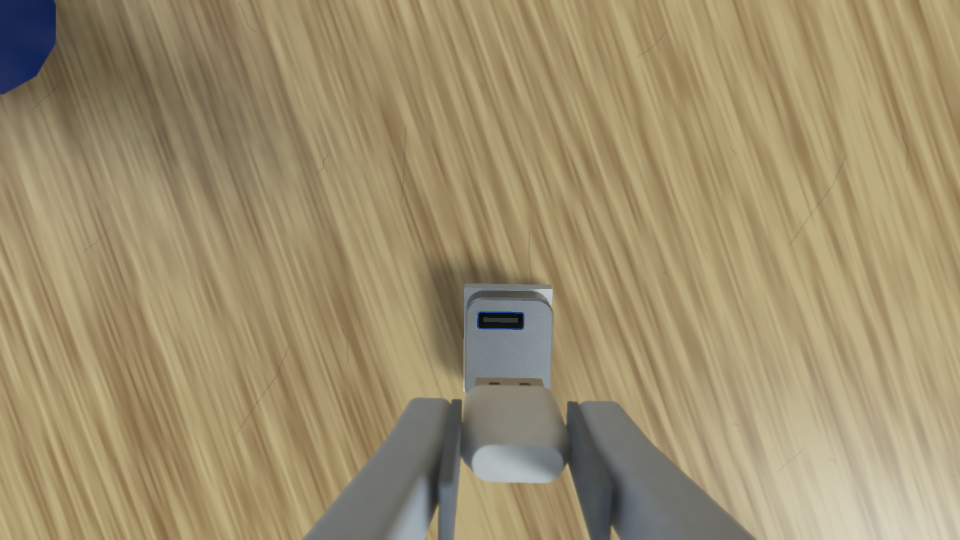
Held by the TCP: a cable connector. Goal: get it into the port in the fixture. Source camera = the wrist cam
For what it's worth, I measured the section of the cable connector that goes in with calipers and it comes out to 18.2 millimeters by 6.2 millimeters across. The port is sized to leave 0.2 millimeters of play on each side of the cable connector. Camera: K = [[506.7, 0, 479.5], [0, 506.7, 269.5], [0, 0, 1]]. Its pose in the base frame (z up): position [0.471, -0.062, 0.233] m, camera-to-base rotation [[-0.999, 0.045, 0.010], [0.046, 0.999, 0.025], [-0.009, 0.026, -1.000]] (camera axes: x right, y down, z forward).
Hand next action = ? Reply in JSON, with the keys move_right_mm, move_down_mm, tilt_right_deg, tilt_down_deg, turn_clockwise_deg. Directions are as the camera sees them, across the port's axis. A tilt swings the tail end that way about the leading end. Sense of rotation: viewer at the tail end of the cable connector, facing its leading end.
{"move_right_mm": 0.1, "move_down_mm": -0.1, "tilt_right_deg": 0, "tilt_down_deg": 0, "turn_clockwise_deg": 0}

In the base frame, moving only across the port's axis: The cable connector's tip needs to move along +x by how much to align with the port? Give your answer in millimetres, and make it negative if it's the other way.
-0.1

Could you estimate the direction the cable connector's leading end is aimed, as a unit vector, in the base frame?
[-0.01, -0.12, -0.99]

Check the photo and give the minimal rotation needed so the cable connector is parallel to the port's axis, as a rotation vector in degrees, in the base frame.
[0, 0, 0]
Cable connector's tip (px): (508, 388)
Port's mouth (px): (500, 320)
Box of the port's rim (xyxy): [478, 312, 523, 328]
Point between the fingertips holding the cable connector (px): (513, 426)
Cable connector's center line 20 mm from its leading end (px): (512, 420)
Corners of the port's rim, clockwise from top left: (478, 312), (523, 313), (522, 328), (478, 327)
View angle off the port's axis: 14°
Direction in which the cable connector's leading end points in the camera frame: [0.01, -0.15, 0.99]

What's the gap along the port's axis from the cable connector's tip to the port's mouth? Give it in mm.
Unclear from nearly end-on: probably 59 to 81 mm. A side view would settle it.
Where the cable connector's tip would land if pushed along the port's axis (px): (500, 320)
